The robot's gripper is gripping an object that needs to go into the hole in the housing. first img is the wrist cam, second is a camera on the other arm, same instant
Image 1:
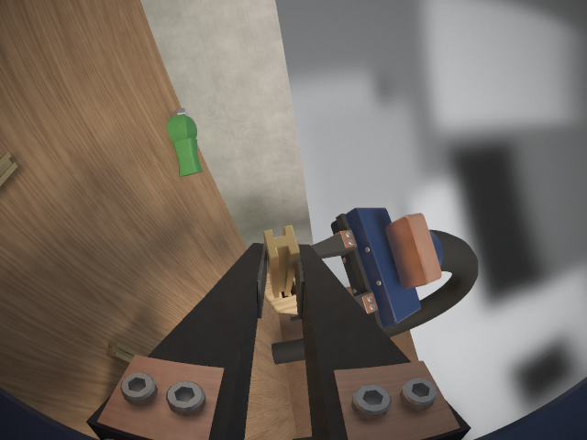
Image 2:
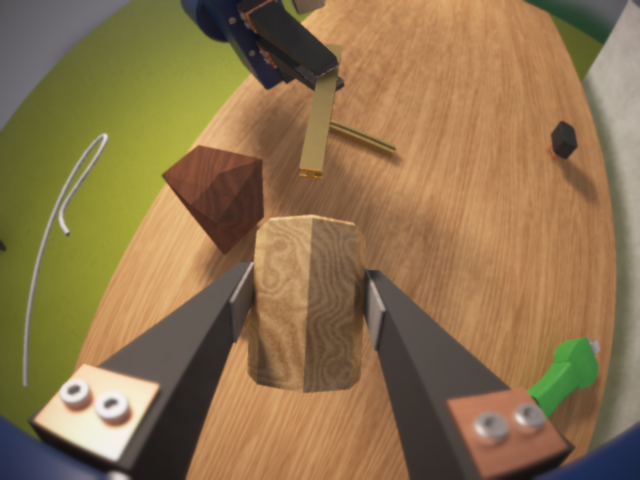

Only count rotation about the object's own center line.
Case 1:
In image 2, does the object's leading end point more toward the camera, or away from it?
toward

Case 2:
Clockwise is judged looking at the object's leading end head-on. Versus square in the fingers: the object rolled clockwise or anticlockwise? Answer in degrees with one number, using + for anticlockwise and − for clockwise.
-15

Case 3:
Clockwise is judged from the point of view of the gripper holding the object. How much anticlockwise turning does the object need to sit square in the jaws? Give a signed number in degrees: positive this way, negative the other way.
-15

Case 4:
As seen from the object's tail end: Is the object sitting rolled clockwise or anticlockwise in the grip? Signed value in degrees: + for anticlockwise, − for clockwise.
+15

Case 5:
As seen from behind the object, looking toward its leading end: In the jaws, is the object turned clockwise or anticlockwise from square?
anticlockwise
